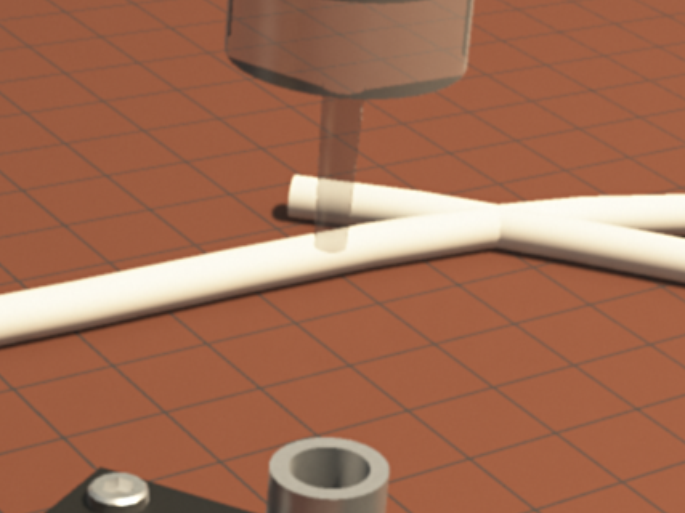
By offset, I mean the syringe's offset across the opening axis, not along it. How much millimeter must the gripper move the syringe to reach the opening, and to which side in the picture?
1.7 mm to the right
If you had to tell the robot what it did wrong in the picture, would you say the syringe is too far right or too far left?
I'd say it's too far left.
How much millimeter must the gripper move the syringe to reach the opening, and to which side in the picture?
1.7 mm to the right
